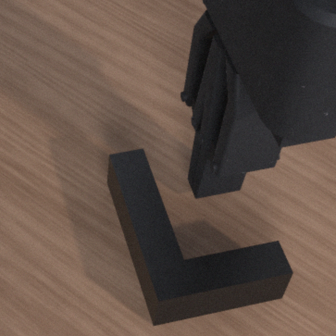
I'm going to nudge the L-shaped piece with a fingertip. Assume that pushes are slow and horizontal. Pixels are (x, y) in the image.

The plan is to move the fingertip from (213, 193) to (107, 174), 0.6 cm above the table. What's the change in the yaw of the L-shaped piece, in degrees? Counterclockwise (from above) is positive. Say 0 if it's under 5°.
24

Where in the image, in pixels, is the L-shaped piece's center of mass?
(177, 249)
